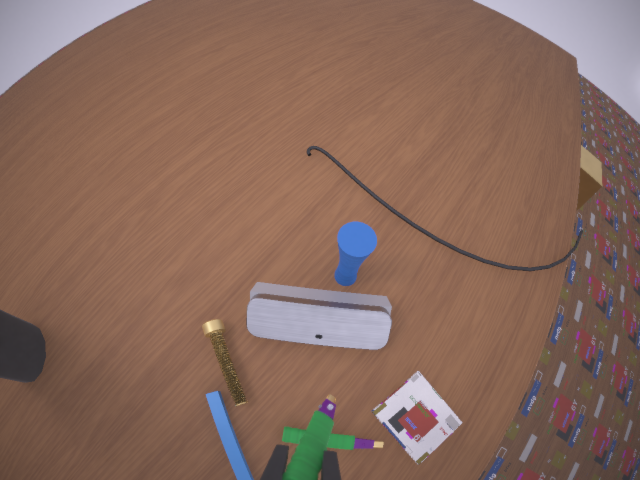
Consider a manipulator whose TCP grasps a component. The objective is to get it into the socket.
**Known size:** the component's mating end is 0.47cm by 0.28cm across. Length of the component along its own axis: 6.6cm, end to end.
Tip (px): (331, 397)
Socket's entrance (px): (318, 336)
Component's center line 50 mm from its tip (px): (308, 458)
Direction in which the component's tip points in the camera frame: [0.19, 0.03, 0.98]
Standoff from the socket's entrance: 61.3 mm
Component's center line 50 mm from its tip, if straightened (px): (331, 479)
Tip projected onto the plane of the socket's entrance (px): (331, 339)

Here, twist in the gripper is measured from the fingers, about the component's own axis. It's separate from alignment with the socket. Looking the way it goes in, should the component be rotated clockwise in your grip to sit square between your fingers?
No

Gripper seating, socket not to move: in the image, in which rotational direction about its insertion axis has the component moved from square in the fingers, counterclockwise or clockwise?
Clockwise

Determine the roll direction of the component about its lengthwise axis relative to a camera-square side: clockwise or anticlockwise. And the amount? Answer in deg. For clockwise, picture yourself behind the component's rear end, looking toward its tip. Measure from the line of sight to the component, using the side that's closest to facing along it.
Hard to tell from this view: somewhere between 39° clockwise and 1° clockwise. I'd look again from closer, or from another side.

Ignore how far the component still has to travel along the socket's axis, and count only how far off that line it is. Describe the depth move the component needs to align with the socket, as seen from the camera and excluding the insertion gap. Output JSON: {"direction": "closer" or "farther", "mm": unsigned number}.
{"direction": "closer", "mm": 1.9}

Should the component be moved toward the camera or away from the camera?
toward the camera

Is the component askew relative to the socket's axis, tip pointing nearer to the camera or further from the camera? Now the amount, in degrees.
Further, 12°

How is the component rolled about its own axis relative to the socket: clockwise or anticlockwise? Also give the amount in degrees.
Unclear from this view: probably between 38° clockwise and 0°. I'd look again from closer, or from another side.
